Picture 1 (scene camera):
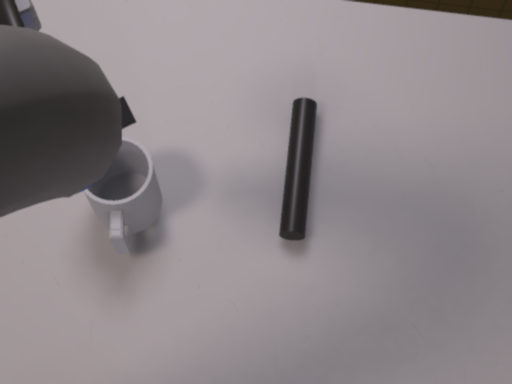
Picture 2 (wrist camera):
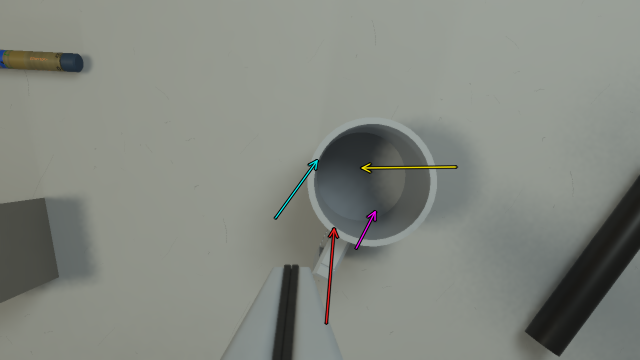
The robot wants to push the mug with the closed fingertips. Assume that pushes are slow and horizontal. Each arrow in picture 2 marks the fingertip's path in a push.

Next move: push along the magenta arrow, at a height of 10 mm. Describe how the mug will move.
It slides, and turns counterclockwise by about 10° (seen from above).

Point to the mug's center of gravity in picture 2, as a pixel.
(360, 187)
